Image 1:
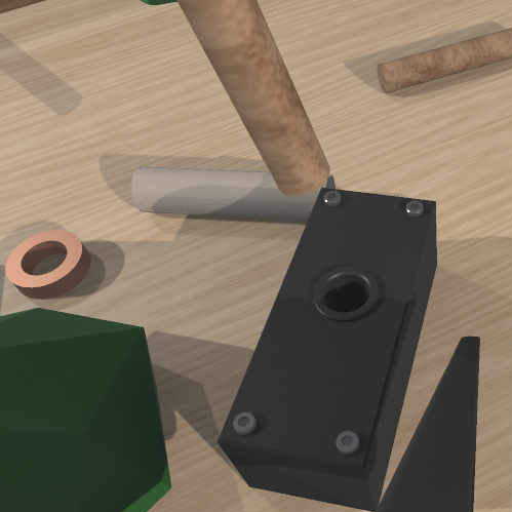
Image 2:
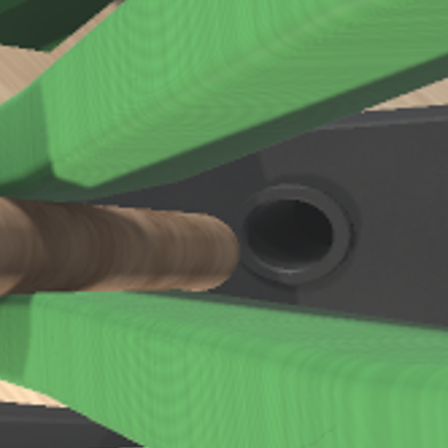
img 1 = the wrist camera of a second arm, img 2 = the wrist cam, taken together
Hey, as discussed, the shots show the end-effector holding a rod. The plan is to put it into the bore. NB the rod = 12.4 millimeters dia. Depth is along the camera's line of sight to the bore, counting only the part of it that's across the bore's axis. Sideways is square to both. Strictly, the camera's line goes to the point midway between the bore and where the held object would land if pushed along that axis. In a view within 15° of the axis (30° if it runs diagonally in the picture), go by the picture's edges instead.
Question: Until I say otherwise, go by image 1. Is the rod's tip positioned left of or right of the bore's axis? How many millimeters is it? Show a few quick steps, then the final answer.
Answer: Tip at (303, 176), bore at (346, 291)
Gap along the axis ≈ 43.1 mm
Pushed straight in, it lands at (331, 290)
Its miss has a component of 13.7 px left
Scale that way ≈ 3.61 px/mm
Offset = 13.7 / 3.61 = 3.8 mm
Answer: 3.8 mm left

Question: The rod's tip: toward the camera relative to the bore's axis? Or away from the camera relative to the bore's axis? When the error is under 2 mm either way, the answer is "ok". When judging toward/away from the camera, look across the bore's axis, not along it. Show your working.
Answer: Image 1: tip at (303, 176), bore at (346, 291)
Image 2: tip at (193, 252), bore at (287, 235)
Let g be the gap along the axis, d the offset away from image 1's camera, and s the offset to the right in image 1
s ≈ -3.8 mm
In image 1 it looks 27.3 mm out along the axis: 0.61 g + 0.79 d + 0.01 s = 27.3
In image 2 it looks 11.6 mm out along the axis: 0.3 g - 0.95 d + 0.05 s = 11.6
Solving: g = 43.2 mm, d = 1.2 mm
Answer: ok

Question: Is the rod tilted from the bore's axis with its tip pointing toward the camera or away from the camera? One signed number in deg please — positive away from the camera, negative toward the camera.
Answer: -3

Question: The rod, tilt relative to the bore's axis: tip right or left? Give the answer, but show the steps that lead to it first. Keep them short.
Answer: Tip at (303, 176)
30 mm back along its center line: (246, 58)
If it were straight, that would be at (274, 56)
The difference has a component of 28.0 px left
At about 5.41 px/mm, that's 28.0 / 5.41 = 5.2 mm
Its rear end leans asin(5.2 / 30) = 10° that way, so its tip points right
Answer: Right
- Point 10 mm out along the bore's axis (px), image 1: (341, 269)
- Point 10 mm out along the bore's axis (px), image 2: (269, 243)
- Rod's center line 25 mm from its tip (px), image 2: (122, 250)
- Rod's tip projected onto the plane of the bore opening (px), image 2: (283, 213)
